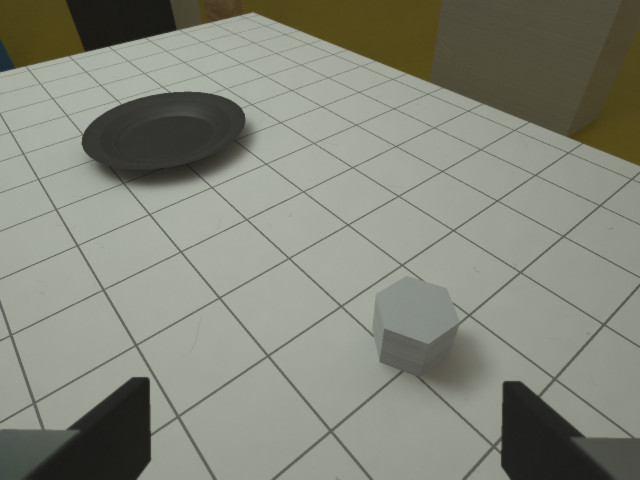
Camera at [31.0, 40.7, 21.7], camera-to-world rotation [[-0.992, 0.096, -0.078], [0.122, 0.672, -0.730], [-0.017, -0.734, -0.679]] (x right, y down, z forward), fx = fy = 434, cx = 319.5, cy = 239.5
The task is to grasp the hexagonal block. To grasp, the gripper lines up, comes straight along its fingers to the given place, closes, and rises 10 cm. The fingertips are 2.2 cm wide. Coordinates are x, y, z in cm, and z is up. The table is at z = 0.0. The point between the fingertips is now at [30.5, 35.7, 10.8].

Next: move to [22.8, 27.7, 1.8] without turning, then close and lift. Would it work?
Yes.

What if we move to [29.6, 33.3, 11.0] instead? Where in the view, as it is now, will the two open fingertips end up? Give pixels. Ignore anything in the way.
[191, 331] and [493, 334]

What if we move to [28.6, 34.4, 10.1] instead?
[229, 377] and [534, 380]

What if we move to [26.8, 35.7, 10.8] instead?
[295, 400] and [636, 404]
